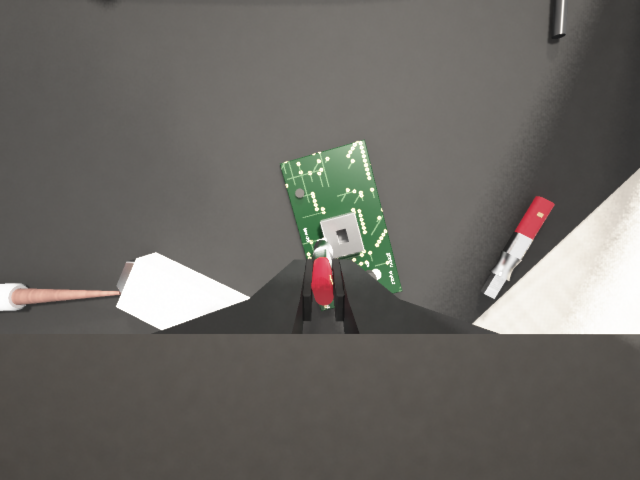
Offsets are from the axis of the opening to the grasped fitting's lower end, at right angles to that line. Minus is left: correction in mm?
8.1 mm
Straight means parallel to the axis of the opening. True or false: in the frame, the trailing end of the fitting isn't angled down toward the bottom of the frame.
False
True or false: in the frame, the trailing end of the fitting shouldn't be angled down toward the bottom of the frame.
True
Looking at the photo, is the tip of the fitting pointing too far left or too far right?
It's pointing too far left.
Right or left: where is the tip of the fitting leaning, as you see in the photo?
left
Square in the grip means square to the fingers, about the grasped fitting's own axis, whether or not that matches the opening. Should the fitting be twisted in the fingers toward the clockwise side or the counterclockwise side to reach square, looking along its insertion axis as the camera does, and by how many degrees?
the clockwise side, 17 degrees
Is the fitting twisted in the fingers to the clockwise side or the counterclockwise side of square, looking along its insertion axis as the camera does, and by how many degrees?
the counterclockwise side, 17 degrees
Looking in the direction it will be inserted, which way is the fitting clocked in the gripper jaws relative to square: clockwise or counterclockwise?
Counterclockwise
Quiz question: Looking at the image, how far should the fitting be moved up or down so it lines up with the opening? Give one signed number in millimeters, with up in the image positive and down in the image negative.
+3.0 mm
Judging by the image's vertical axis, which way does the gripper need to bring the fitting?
Up
